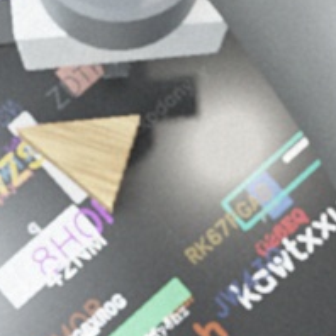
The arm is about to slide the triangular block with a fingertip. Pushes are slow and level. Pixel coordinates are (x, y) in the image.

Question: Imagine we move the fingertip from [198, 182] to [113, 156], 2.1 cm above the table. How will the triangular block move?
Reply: It slides along with almost no turn.
